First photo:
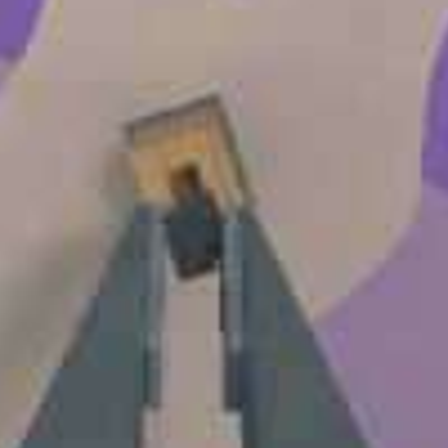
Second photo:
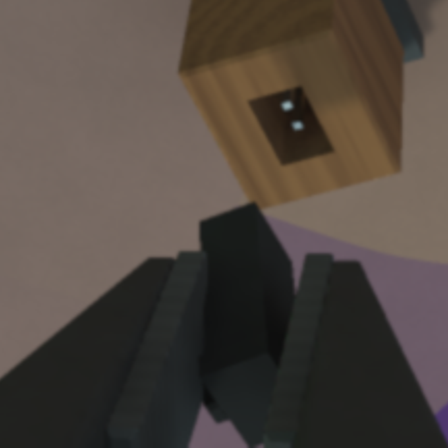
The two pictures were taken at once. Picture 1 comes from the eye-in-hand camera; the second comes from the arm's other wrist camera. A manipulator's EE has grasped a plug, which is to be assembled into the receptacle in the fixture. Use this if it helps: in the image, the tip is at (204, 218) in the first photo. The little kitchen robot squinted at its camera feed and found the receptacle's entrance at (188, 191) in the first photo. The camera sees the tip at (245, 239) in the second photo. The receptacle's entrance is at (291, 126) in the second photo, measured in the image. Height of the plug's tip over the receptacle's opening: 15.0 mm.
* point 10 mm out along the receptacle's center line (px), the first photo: (187, 206)
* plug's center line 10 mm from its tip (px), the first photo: (195, 233)
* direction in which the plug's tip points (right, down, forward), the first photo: [0.18, -0.19, 0.97]
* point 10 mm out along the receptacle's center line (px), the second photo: (283, 203)
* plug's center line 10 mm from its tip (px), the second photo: (253, 331)
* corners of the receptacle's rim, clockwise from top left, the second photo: (246, 100), (301, 85), (335, 151), (281, 166)
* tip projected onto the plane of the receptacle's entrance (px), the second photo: (260, 121)
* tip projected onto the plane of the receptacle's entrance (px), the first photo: (205, 195)
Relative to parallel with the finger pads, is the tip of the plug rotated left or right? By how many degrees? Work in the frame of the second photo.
9° left
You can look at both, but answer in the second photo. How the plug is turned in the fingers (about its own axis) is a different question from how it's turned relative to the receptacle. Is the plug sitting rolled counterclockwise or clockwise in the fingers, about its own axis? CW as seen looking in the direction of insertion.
counterclockwise
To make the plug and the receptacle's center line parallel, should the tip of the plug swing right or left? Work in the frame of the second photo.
right
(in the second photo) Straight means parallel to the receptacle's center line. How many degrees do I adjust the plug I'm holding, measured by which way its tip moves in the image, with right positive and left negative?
8°
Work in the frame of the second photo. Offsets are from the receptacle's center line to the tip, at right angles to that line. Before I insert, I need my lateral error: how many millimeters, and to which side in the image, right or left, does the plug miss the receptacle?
2.8 mm, left
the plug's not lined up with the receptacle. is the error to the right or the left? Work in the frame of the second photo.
to the left
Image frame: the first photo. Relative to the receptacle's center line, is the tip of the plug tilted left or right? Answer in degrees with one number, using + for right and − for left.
+8
